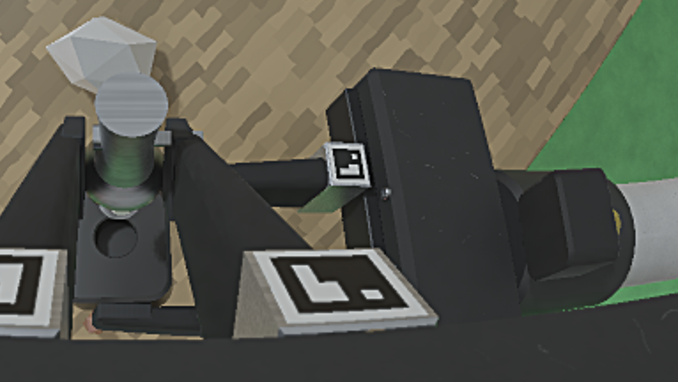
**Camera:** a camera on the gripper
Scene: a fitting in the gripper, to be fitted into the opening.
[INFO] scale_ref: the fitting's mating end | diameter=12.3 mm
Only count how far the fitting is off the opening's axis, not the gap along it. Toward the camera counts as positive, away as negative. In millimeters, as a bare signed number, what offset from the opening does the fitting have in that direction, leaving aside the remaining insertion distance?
-2.2

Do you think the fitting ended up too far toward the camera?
No

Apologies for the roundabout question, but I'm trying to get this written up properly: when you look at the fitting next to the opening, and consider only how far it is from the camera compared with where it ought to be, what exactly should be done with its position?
Move it closer to the camera

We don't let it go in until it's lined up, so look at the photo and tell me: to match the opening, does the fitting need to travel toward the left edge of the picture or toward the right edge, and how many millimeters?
Toward the left edge, 4.3 mm

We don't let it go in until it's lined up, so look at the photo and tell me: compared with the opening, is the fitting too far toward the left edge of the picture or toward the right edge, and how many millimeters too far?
Toward the right edge, 4.3 mm

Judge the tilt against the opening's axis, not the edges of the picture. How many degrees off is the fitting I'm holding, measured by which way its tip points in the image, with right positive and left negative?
-7°

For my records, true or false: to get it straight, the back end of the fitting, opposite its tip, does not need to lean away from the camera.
False

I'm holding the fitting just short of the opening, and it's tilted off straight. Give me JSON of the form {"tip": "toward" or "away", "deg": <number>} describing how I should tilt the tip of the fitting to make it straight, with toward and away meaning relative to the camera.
{"tip": "toward", "deg": 2}

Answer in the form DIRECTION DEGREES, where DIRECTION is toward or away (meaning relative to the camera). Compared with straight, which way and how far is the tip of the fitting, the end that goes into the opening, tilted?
away 2
